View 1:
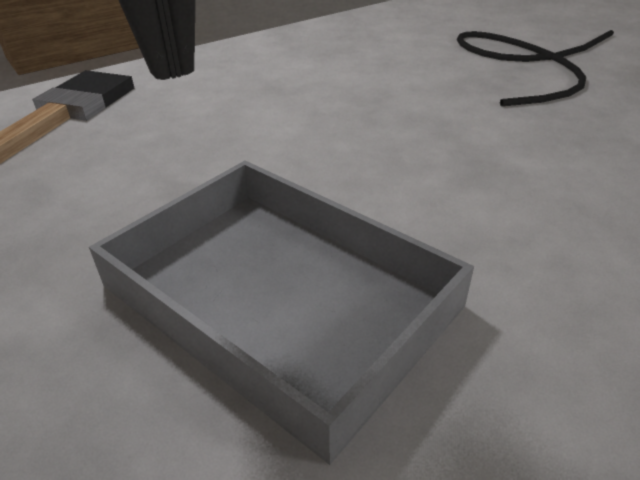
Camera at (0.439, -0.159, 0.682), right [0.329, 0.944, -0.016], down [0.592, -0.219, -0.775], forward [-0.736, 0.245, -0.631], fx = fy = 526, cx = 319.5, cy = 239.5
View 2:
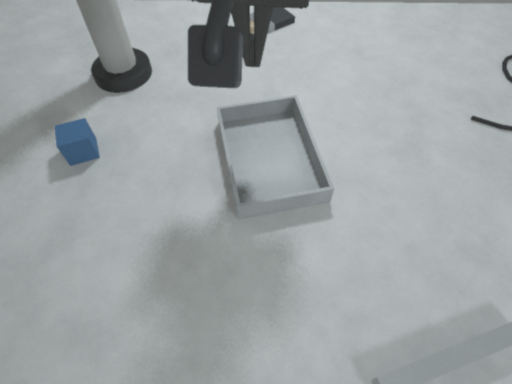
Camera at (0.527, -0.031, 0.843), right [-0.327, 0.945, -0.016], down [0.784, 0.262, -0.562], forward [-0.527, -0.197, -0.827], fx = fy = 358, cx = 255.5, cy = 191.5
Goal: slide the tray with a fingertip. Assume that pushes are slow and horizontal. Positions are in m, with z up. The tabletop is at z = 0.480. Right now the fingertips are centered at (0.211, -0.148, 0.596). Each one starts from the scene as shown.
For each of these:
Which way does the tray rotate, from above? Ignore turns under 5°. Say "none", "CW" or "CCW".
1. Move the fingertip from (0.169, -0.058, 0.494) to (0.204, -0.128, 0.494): CCW
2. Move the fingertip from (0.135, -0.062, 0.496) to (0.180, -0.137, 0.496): CCW
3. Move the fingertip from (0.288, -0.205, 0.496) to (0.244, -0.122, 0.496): none
